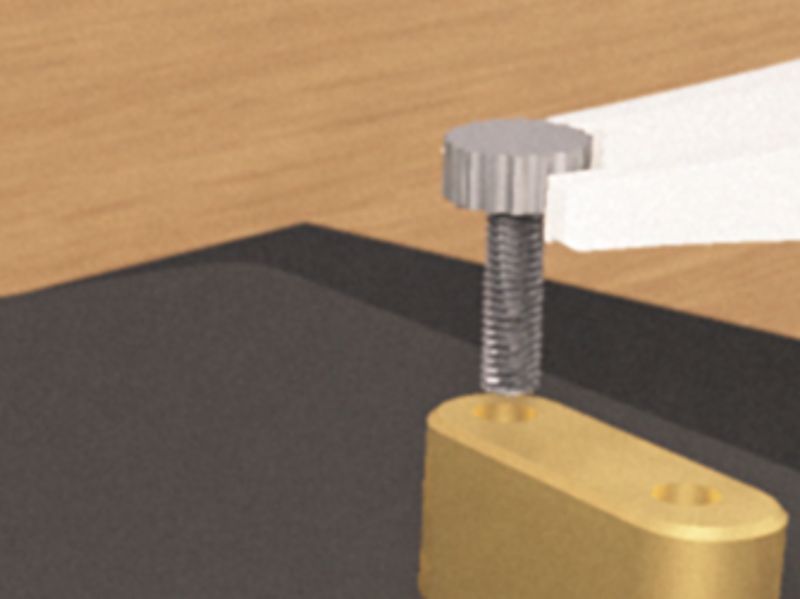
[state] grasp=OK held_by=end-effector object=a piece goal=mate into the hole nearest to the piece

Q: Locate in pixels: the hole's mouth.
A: (504, 412)

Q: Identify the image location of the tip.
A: (510, 386)

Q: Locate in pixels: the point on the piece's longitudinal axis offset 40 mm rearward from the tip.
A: (518, 152)

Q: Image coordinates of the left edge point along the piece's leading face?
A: (481, 385)

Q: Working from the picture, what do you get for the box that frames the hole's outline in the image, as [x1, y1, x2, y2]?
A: [472, 403, 536, 422]

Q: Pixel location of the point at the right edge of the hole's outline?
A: (536, 414)

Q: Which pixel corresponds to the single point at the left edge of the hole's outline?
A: (472, 411)

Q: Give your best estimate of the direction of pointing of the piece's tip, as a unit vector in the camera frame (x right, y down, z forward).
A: [0.03, 0.91, 0.41]

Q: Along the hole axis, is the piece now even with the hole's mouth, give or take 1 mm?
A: no

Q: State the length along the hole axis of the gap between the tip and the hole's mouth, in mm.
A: 5 mm

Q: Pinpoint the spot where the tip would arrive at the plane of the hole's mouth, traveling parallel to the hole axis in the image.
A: (508, 415)

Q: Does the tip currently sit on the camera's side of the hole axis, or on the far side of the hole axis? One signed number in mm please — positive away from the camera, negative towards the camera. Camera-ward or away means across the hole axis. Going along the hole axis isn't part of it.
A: -1

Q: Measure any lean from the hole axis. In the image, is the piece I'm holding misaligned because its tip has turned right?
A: Yes

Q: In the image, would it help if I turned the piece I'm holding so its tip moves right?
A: No
